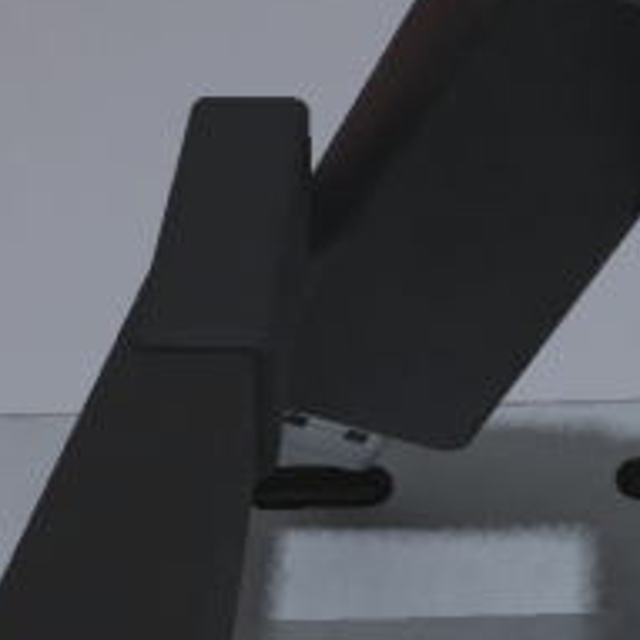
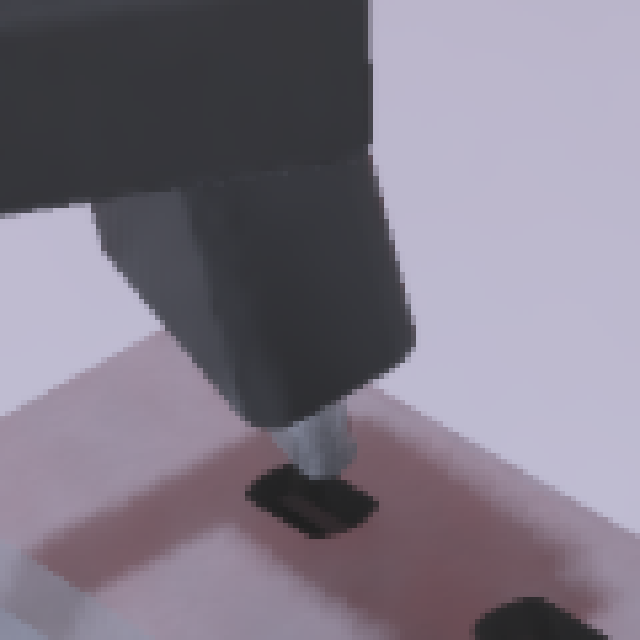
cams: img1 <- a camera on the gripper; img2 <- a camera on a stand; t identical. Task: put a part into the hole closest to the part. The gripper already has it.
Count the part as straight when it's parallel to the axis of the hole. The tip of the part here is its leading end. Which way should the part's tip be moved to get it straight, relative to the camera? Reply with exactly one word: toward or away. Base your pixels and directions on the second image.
toward
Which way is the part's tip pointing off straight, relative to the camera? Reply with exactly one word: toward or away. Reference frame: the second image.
away
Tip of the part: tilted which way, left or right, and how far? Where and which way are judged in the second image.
4.6° to the left
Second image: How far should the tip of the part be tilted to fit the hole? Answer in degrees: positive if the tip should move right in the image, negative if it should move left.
+4.6°
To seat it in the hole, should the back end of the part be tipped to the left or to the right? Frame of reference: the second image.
left
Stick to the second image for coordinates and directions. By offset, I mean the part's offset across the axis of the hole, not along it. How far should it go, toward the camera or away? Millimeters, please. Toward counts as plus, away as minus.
+0.7 mm
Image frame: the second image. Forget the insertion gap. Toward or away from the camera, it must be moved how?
Toward the camera
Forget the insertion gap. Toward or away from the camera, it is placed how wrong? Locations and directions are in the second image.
Too far away from the camera
